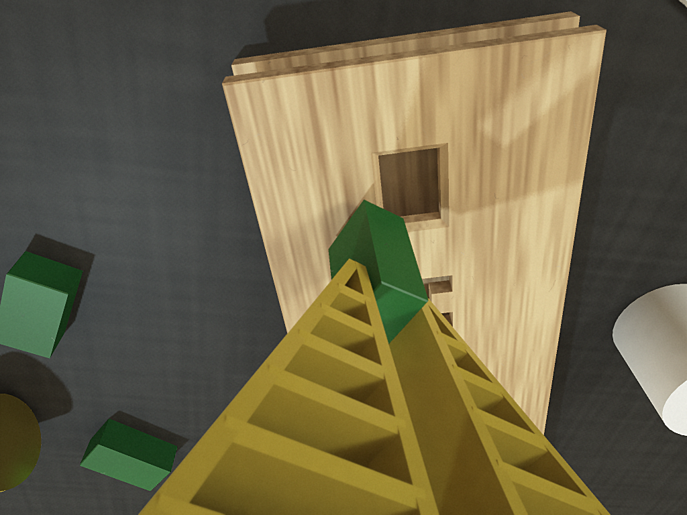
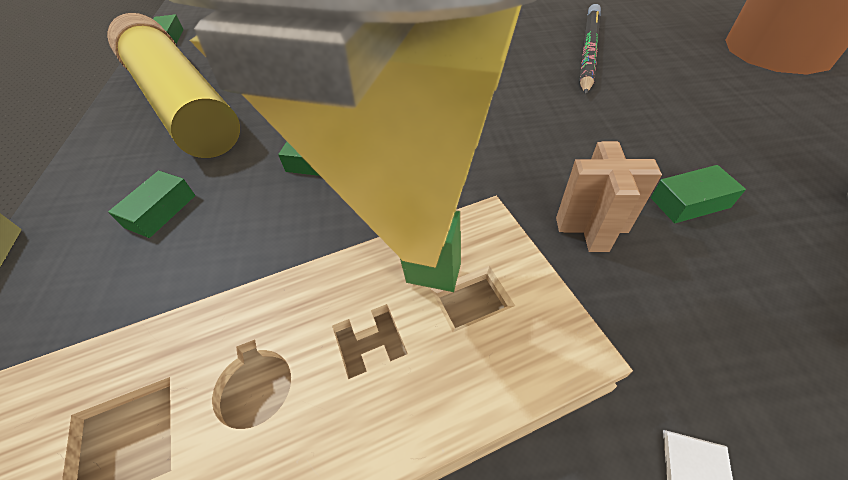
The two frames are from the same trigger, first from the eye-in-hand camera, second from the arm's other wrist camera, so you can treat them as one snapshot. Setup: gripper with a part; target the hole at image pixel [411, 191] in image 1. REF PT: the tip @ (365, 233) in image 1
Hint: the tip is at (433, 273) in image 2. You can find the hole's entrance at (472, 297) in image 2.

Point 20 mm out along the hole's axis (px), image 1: (425, 240)
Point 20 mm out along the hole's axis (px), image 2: (475, 260)
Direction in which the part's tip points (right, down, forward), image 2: [0.08, 0.56, 0.82]
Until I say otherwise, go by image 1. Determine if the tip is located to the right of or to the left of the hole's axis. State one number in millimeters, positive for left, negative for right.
12.3
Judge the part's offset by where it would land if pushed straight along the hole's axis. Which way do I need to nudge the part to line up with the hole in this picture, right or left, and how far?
Right, 12.3 mm
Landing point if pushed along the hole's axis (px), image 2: (434, 277)
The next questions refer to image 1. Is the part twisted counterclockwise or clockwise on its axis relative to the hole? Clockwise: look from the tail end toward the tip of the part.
Clockwise
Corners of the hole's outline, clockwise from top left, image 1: (378, 158), (440, 150), (442, 222), (385, 229)
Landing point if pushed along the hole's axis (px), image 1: (364, 227)
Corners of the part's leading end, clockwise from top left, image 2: (415, 255), (461, 263), (453, 292), (406, 283)
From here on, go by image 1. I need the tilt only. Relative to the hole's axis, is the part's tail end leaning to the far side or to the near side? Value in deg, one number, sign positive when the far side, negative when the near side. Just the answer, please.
4
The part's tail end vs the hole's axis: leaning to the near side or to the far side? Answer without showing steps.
Far side
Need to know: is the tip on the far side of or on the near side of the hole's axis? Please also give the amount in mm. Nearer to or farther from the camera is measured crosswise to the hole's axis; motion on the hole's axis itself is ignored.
Far side, 7.0 mm
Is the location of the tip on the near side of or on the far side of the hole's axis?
Far side
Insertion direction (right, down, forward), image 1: [-0.03, -0.58, 0.81]
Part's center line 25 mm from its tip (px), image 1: (379, 307)
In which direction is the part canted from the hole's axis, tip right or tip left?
Left
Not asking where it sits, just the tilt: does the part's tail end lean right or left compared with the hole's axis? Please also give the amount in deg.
Right, 2 degrees
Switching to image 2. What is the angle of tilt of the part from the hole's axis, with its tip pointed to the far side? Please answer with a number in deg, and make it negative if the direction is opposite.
4
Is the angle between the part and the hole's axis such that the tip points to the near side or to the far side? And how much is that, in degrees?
Far side, 4 degrees
